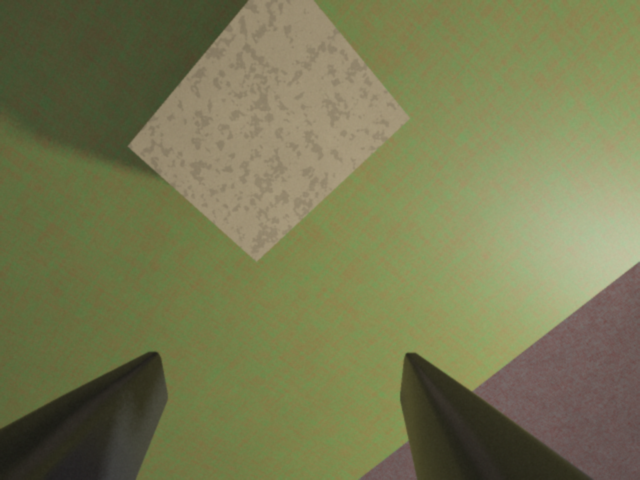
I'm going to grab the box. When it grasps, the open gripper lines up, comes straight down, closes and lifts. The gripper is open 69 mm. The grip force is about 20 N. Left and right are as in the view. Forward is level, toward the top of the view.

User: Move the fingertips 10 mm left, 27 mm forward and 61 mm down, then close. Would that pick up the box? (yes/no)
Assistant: no
